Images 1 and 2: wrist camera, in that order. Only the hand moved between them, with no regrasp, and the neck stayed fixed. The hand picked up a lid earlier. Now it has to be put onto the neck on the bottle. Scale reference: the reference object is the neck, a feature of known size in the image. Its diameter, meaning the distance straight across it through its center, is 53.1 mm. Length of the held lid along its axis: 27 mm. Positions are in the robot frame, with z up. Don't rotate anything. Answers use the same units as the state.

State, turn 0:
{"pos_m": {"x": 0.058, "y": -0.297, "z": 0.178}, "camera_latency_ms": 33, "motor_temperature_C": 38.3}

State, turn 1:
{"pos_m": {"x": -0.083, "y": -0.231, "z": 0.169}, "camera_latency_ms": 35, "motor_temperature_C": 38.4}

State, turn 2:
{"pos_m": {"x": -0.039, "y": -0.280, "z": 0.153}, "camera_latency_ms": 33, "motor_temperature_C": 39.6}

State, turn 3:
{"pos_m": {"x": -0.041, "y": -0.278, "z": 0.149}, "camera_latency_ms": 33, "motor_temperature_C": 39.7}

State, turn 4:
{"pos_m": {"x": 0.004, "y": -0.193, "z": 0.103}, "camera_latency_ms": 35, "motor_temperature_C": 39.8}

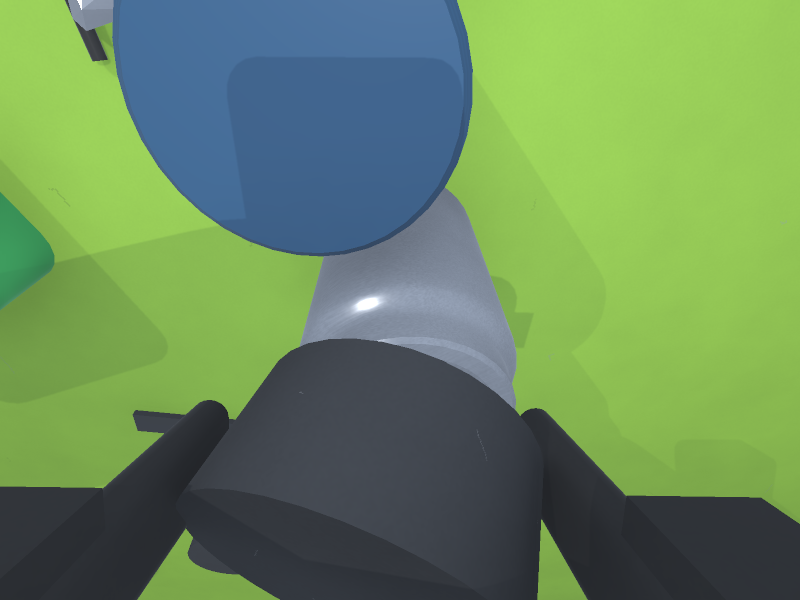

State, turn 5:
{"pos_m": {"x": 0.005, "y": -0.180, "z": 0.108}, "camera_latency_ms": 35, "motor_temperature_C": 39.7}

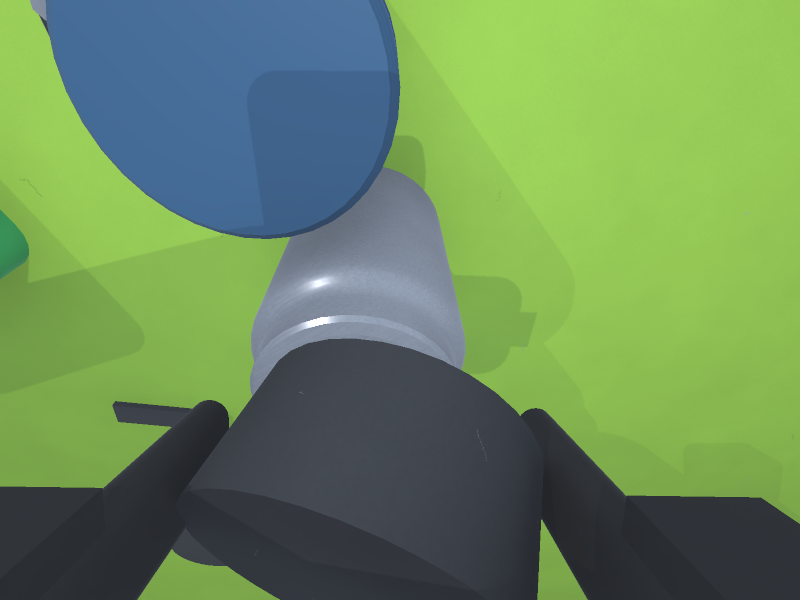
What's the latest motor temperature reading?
39.7 C
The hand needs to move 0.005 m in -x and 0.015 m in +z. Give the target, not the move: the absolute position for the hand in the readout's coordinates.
{"x": 0.000, "y": -0.180, "z": 0.123}
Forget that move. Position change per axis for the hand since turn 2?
{"x": 0.044, "y": 0.100, "z": -0.045}
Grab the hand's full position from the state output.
{"x": 0.005, "y": -0.180, "z": 0.108}
